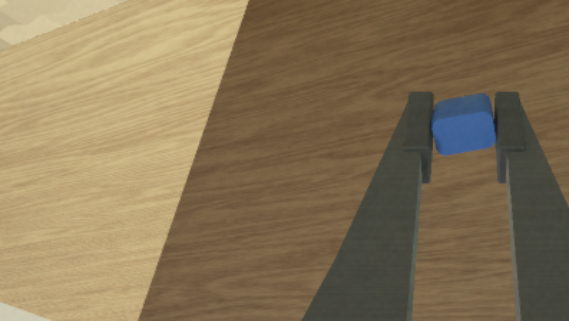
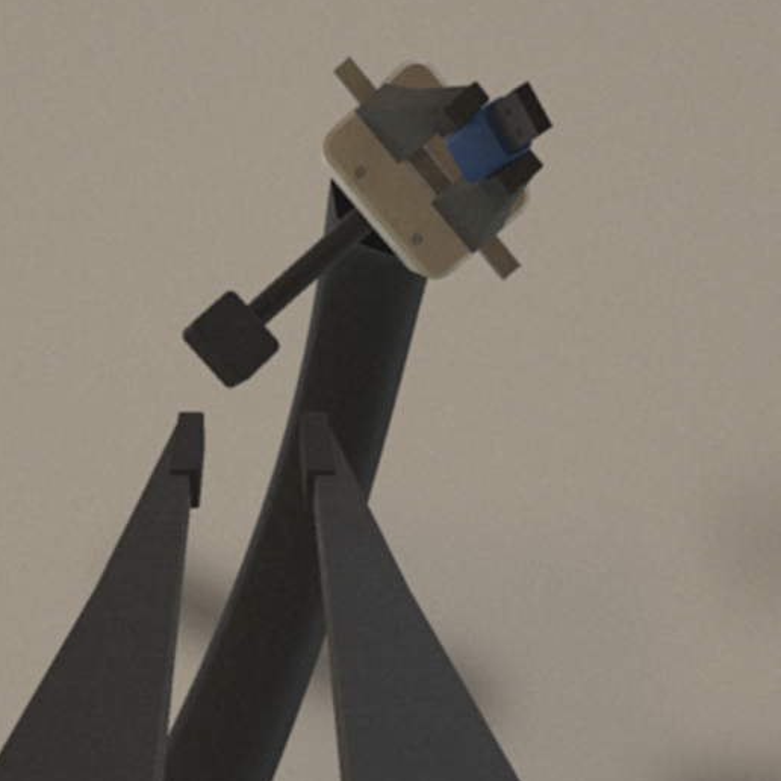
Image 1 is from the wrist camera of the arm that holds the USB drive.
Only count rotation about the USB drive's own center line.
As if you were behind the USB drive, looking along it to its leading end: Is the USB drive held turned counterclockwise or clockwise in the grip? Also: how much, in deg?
Counterclockwise, 11°
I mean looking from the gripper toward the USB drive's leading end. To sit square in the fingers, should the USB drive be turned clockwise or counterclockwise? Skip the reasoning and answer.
Clockwise
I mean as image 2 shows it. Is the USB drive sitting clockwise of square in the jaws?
Yes
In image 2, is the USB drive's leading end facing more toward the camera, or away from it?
Toward
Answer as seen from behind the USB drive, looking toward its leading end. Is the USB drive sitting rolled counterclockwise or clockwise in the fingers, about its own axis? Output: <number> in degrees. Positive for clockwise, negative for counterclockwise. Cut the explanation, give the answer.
-11
